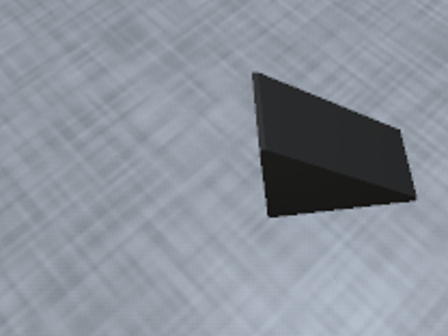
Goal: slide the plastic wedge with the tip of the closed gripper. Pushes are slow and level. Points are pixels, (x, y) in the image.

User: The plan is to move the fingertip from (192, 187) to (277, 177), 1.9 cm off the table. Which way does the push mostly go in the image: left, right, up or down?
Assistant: right

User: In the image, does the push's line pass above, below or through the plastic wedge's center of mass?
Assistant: Below it

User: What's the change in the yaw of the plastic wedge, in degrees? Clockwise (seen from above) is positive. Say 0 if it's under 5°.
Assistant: -12
